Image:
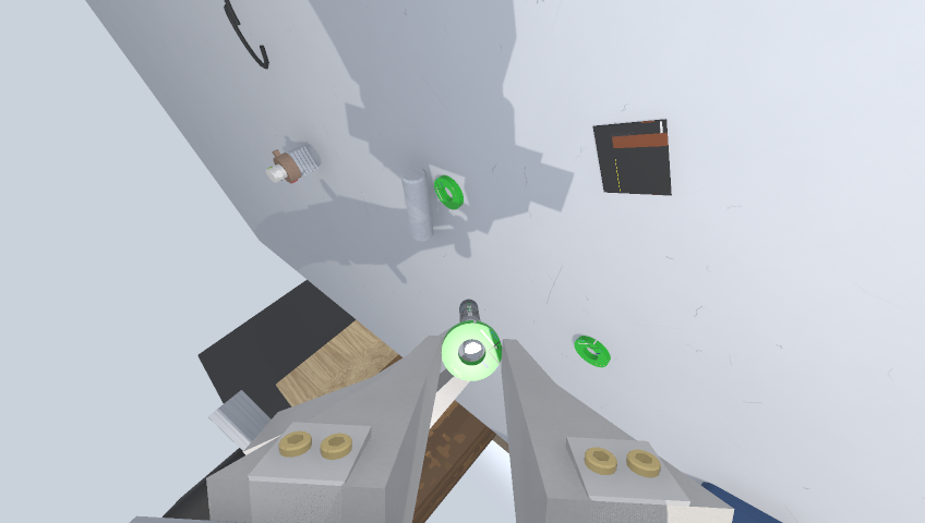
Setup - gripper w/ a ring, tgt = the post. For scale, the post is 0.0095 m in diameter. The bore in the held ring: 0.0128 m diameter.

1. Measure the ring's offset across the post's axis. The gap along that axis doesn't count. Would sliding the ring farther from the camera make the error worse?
No

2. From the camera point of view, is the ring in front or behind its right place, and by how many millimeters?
In front, 2.4 mm

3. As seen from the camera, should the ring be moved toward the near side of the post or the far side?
far
